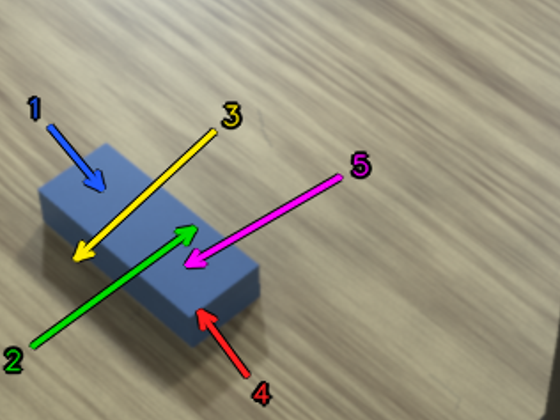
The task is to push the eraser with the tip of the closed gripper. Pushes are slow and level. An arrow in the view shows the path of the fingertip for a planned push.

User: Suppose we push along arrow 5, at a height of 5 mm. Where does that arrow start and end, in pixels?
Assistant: From [339, 177] to [188, 264]

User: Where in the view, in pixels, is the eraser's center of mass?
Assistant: [148, 242]

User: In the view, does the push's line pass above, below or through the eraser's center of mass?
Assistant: Below it

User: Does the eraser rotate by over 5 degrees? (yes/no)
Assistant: yes
